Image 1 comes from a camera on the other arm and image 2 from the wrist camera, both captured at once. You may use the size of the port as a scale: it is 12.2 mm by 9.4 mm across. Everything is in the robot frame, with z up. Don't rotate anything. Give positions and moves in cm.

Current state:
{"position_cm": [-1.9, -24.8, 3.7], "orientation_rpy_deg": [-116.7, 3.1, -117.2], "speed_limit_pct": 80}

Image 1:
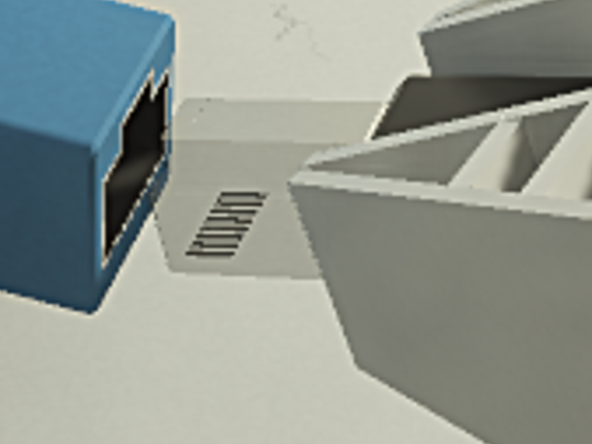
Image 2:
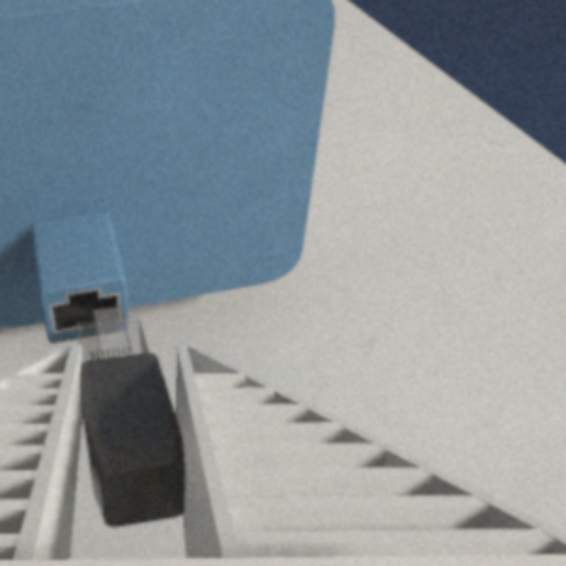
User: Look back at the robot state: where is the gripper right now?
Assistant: [-1.9, -24.8, 3.7]
